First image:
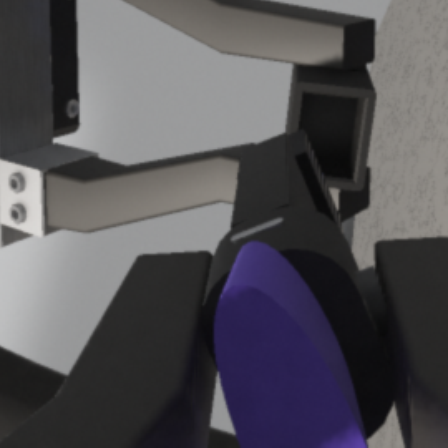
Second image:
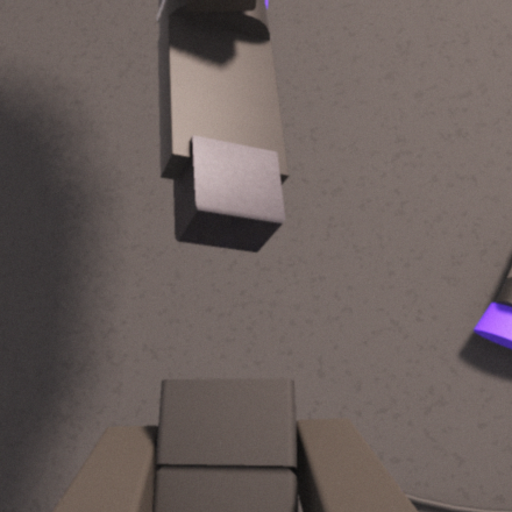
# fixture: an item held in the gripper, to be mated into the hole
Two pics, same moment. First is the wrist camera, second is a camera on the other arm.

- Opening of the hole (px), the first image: (329,137)
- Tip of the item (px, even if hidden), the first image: (290,183)
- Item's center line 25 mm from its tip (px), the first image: (293,240)
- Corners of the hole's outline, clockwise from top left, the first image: (305,93), (365,99), (353,180), (295,174)
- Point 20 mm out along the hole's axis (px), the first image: (335,177)
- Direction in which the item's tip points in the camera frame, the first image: [0.03, -0.15, 0.99]
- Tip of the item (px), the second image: (229,232)
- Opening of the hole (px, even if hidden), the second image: (231,393)
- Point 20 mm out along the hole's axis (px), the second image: (233,279)
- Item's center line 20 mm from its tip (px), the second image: (222,136)
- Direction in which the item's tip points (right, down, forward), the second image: [0.05, 0.89, -0.45]
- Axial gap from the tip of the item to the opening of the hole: 25 mm
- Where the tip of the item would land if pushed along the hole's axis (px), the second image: (225,379)
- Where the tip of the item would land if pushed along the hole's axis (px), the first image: (290,132)

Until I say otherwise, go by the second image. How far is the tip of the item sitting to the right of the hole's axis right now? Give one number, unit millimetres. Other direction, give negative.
-1

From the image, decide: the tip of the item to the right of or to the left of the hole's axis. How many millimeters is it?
1 mm left

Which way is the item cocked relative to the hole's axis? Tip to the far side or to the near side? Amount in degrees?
0°

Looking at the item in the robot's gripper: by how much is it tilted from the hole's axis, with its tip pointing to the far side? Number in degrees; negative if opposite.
0

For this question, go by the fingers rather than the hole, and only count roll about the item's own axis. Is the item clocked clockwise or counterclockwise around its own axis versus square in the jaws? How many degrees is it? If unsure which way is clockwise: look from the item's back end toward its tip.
18° counterclockwise

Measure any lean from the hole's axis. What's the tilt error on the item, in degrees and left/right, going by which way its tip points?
5° right

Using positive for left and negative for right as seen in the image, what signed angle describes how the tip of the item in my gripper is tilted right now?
-5°

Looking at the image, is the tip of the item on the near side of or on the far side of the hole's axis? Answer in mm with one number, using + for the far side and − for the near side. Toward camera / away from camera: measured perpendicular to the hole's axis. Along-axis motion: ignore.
-7

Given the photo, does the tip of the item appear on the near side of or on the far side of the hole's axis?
Near side

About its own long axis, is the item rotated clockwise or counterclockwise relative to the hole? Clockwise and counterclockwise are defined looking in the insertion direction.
Counterclockwise

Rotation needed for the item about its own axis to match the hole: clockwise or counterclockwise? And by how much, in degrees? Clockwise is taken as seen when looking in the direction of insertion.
29° clockwise
